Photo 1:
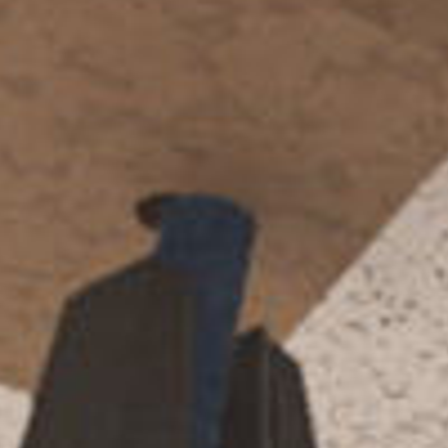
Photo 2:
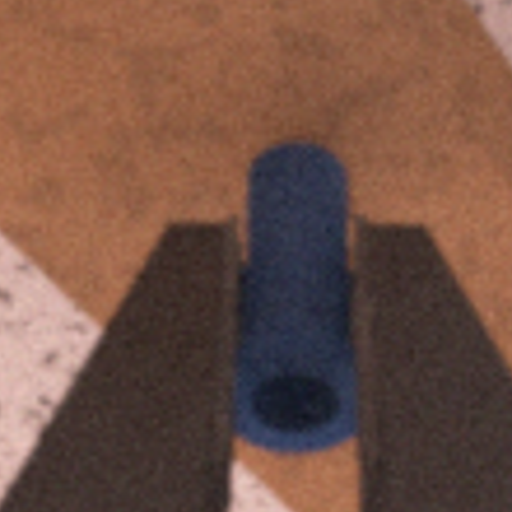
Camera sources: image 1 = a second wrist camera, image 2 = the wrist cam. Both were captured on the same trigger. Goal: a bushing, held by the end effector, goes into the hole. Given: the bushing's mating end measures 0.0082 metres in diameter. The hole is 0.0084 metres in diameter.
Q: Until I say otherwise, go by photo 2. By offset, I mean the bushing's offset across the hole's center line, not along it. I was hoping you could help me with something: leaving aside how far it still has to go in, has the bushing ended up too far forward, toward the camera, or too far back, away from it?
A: forward
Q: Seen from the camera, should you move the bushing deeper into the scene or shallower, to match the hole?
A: Deeper
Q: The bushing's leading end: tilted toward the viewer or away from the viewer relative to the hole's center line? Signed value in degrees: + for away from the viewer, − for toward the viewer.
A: 0
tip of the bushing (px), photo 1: (210, 219)
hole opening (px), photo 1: (181, 218)
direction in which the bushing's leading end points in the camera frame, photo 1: [0.16, -0.87, 0.46]
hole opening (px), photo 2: (303, 207)
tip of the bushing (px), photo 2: (297, 180)
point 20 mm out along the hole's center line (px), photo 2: (303, 387)
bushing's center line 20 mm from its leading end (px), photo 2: (296, 362)
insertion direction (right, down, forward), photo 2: [-0.01, -0.70, 0.71]
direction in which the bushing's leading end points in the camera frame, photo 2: [-0.01, -0.70, 0.71]
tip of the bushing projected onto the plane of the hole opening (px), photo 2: (297, 169)
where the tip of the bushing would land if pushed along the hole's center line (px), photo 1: (212, 206)
